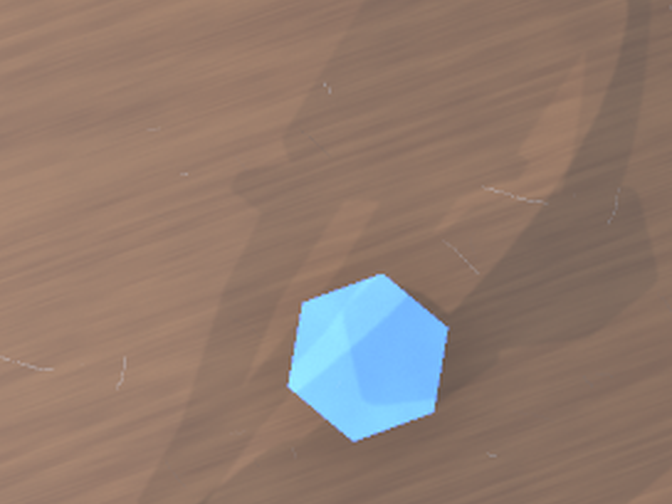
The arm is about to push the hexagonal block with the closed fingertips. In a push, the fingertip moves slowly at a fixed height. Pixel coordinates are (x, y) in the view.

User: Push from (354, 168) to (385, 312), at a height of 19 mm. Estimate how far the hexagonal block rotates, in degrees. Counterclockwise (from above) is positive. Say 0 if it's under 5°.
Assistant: -14
